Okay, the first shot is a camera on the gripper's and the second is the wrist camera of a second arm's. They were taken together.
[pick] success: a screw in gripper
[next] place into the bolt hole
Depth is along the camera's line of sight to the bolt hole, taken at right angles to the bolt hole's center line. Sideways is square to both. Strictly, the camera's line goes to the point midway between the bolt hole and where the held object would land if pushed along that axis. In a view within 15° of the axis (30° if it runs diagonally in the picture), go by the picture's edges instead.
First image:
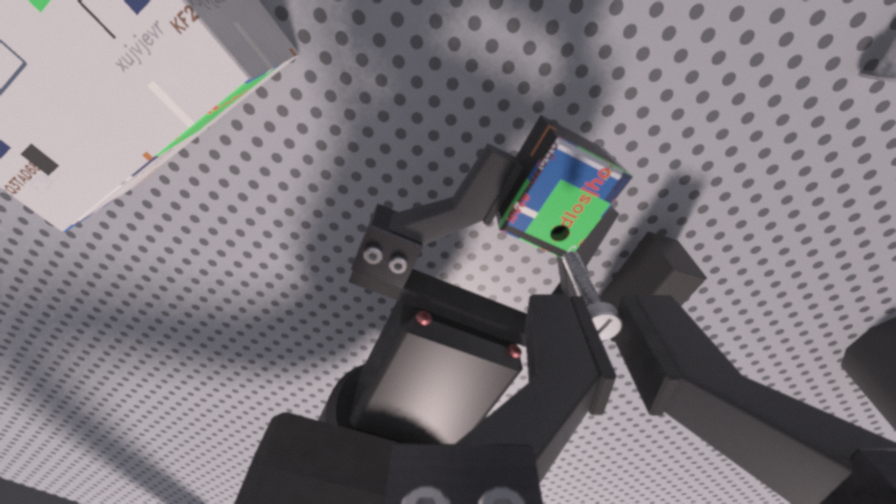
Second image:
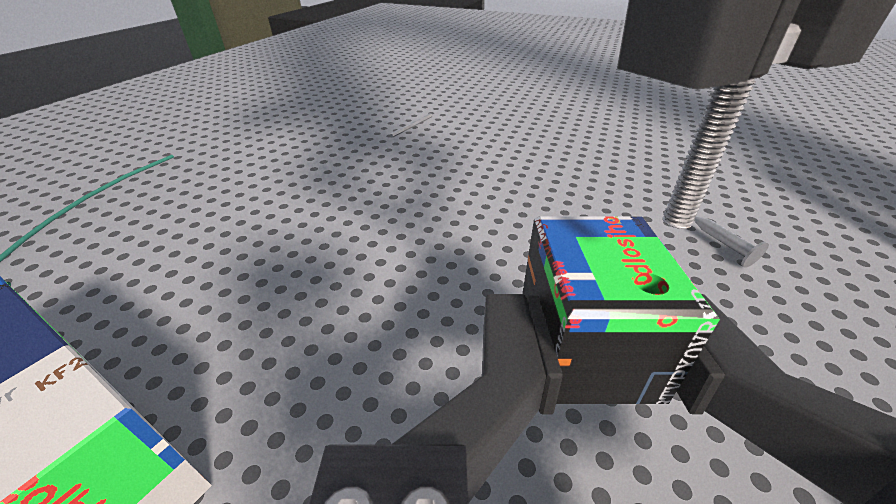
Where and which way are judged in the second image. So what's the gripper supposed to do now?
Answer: It's lined up and straight, so slide it straight in.
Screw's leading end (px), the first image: (570, 257)
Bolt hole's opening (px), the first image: (559, 233)
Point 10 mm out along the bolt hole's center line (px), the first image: (568, 253)
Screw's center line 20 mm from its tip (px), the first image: (595, 311)
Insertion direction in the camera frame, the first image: [0.01, -0.54, 0.84]
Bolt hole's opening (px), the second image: (651, 283)
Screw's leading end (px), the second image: (676, 221)
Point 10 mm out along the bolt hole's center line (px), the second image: (672, 232)
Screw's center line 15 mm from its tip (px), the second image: (719, 117)
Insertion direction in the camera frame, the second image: [0.00, 0.80, 0.60]
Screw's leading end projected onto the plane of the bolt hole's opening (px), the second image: (651, 283)
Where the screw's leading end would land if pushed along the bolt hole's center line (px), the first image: (559, 233)
